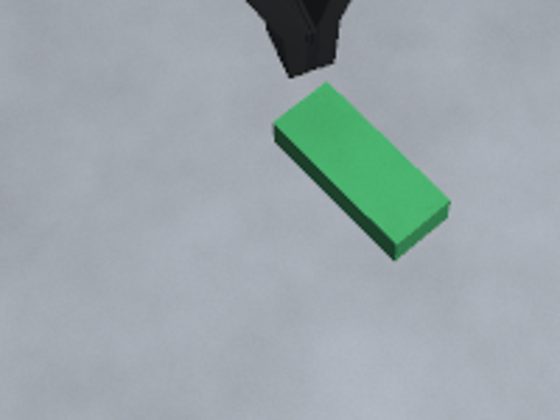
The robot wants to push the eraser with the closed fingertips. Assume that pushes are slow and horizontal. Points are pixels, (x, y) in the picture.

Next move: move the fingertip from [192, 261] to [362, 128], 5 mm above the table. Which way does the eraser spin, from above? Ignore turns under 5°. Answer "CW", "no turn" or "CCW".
CW
